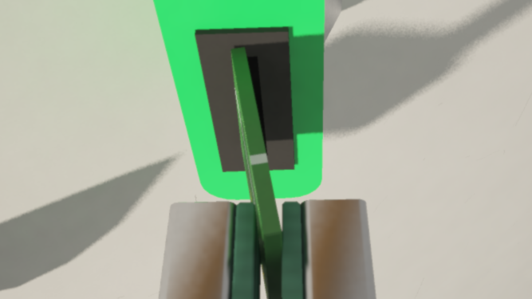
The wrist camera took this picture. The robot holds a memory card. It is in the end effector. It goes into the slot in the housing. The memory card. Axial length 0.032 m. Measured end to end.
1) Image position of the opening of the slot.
[251, 111]
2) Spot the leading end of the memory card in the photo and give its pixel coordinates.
[242, 100]
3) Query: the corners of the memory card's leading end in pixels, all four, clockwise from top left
[230, 48], [244, 46], [252, 145], [241, 147]
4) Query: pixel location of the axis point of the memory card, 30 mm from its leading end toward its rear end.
[273, 268]
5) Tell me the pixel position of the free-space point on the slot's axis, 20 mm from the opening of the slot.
[247, 215]
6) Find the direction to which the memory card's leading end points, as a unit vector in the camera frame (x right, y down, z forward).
[-0.20, -0.70, 0.69]
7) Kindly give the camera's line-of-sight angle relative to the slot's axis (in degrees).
50 degrees
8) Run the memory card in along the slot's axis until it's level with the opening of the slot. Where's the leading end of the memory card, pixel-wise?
[242, 98]
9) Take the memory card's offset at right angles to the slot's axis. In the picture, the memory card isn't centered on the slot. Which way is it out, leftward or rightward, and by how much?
Leftward, 1.5 mm
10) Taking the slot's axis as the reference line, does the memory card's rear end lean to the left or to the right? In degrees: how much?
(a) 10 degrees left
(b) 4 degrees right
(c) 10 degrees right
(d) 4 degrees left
c
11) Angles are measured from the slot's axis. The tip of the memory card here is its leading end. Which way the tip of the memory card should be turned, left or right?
It should be turned to the right.
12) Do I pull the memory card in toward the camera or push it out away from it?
Push it out away from the camera, 3.2 mm.
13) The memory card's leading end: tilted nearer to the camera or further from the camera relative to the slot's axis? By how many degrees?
Further, 2 degrees
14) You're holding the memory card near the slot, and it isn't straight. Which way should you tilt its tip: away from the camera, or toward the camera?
toward
